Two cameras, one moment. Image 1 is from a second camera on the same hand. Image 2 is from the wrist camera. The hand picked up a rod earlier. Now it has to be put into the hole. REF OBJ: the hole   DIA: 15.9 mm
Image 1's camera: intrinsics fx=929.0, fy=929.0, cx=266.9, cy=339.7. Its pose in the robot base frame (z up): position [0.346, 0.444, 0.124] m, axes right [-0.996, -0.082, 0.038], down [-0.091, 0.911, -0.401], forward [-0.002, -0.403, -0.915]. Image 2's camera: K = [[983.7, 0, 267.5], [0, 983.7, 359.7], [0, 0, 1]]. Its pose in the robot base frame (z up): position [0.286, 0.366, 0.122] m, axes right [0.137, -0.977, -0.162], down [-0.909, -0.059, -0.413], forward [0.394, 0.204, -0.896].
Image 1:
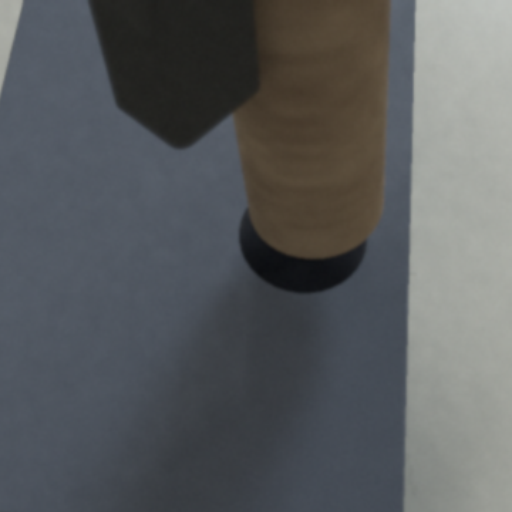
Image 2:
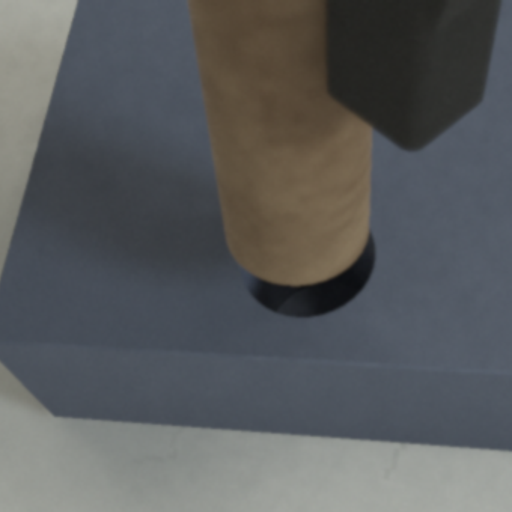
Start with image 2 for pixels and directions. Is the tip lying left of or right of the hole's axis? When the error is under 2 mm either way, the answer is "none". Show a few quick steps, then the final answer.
Tip at (297, 238), hole at (307, 256)
Gap along the axis ≈ 5.9 mm
Pushed straight in, it lands at (304, 265)
Its miss has a component of 4.6 px left
Scale that way ≈ 8.69 px/mm
Offset = 4.6 / 8.69 = 0.5 mm
=> none
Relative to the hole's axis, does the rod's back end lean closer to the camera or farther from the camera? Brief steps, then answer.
If it were straight, the rod would be seen about 33° from end-on
It's seen about 39° from end-on
Its back end leans 39 - 33 = 6° farther from the camera, so its tip points closer to the camera
=> Farther
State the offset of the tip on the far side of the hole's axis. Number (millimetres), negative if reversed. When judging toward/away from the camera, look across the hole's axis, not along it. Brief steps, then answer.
Image 2: tip at (297, 238), hole at (307, 256)
Image 1: tip at (316, 212), hole at (303, 235)
Let g be the gap along the axis, d the offset away from image 2's camera, and s the offset to the right in image 2
s ≈ -0.5 mm
In image 2 it looks 2.2 mm out along the axis: 0.52 g + 0.85 d = 2.2
In image 1 it looks 2.9 mm out along the axis: 0.51 g - 0.33 d + 0.8 s = 2.9
Solving: g = 5.8 mm, d = -1.0 mm
=> -1.0
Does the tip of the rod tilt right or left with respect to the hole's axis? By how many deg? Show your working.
Tip at (297, 238)
30 mm back along its center line: (283, 13)
If it were straight, that would be at (248, 47)
The difference has a component of 42.3 px right
At about 12.06 px/mm, that's 42.3 / 12.06 = 3.5 mm
Its back end leans asin(3.5 / 30) = 7° that way, so its tip points left
=> Left, 7 deg
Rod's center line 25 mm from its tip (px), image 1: (305, 52)
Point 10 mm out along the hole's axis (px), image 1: (309, 191)
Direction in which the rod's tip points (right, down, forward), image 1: [0.09, 0.48, 0.87]
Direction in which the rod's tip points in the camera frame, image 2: [0.07, 0.52, 0.85]
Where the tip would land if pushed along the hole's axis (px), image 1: (312, 237)
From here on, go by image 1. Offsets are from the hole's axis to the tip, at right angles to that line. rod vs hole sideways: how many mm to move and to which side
1.2 mm, left
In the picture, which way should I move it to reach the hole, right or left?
left
